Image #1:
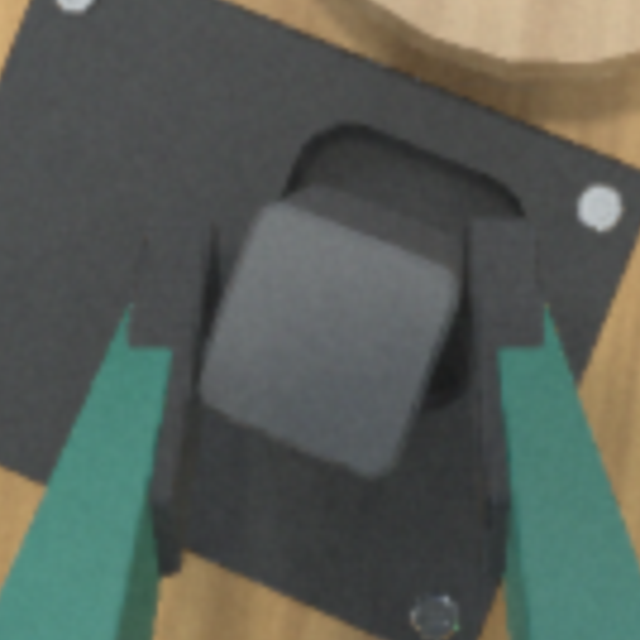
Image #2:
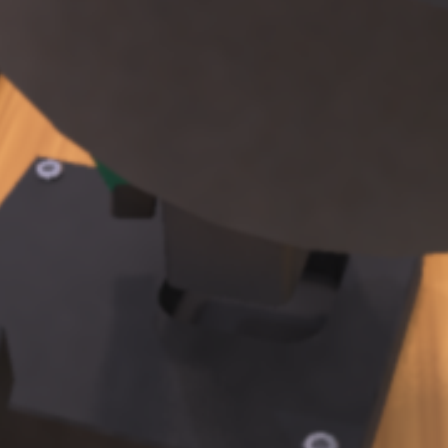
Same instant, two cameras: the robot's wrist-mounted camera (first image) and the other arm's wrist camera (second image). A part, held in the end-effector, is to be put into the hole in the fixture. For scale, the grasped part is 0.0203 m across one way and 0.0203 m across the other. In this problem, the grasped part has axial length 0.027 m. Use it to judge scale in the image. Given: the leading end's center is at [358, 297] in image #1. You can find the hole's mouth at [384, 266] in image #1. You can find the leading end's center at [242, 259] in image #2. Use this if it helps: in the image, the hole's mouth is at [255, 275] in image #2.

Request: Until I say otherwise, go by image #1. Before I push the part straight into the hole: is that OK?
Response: Yes. It's lined up and straight, so guide it straight in.

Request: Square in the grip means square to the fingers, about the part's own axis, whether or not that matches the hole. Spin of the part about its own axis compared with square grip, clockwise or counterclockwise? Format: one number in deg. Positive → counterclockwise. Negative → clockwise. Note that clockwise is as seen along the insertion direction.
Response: -21

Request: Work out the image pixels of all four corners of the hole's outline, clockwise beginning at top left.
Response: [317, 104], [545, 199], [453, 431], [226, 333]

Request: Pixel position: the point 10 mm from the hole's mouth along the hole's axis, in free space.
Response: [375, 278]

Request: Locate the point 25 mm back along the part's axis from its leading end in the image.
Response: [327, 337]

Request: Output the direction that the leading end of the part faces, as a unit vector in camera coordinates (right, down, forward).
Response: [0.10, 0.04, 0.99]

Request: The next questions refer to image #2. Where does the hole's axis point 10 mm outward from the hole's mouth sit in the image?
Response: [255, 228]

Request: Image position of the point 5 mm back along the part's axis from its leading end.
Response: [241, 235]

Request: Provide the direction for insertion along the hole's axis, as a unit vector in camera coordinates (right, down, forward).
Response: [0.00, 0.80, 0.60]

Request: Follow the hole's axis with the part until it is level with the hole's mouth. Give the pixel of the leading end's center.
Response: [242, 286]

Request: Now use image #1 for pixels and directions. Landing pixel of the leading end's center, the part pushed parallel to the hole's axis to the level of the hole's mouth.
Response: [364, 289]
